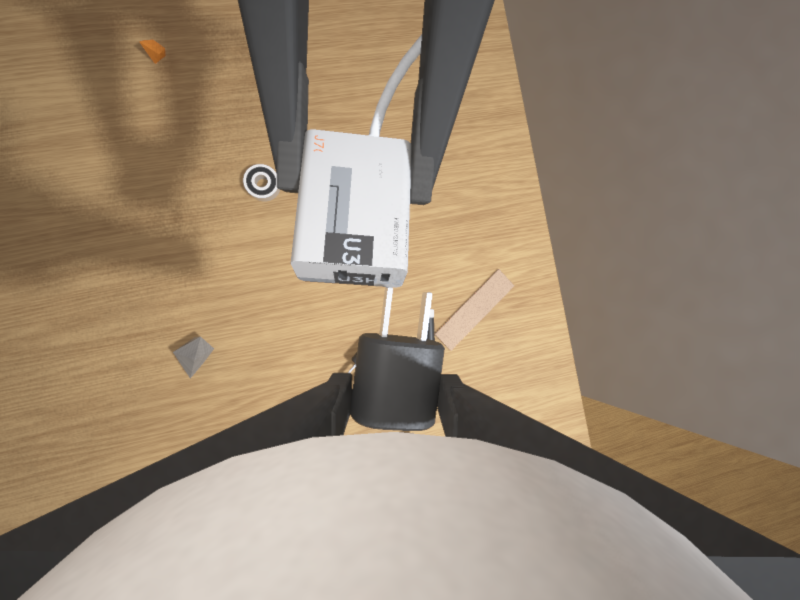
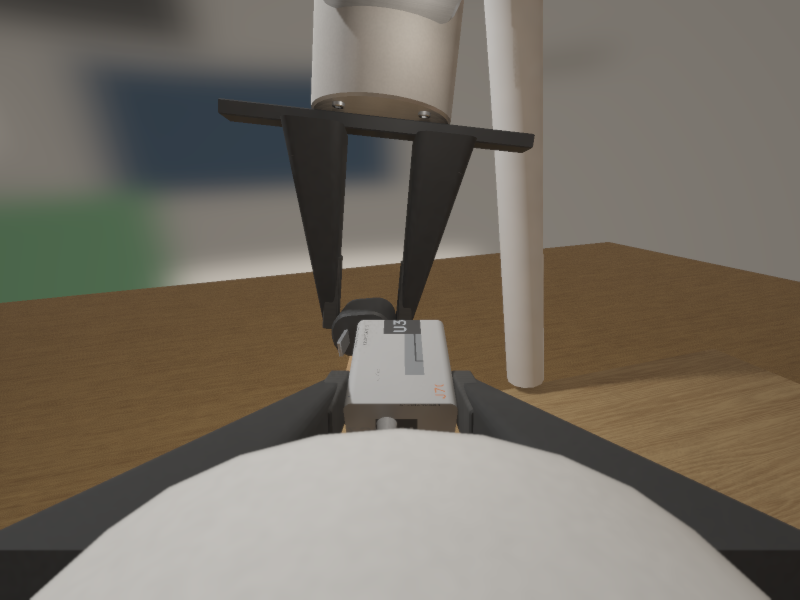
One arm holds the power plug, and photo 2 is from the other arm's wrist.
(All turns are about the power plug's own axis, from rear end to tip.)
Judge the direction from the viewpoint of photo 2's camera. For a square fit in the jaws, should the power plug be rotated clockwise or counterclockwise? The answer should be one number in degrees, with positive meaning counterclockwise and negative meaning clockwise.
-10.6

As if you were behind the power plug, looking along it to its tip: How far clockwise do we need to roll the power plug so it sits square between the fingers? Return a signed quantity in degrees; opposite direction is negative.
-10.6

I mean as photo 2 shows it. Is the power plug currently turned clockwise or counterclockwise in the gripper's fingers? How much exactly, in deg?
10.6 deg counterclockwise

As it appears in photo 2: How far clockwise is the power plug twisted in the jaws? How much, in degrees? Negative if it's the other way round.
-10.6
